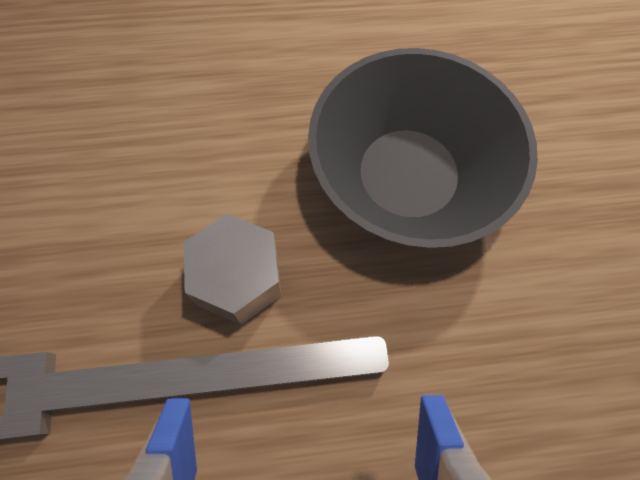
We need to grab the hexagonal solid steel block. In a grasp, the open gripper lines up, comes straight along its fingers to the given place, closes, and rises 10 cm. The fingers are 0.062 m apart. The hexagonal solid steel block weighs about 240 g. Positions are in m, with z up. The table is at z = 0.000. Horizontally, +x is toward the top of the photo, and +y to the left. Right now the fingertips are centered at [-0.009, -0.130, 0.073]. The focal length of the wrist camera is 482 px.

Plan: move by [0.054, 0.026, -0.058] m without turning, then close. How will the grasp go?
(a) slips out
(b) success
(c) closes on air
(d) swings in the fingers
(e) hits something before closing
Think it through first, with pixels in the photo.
Open fingertips: [174, 295] and [319, 294]
Their height above the table: 0.014 m
Way in: clear.
The fingers overlap it by 0.014 m from their tips.
Width at the pads: 0.038 m
Once gripped, the pads press on it head-on.
Weight: about 240 g
Center of mass: [234, 270]
The pads can hold that.
Answer: b
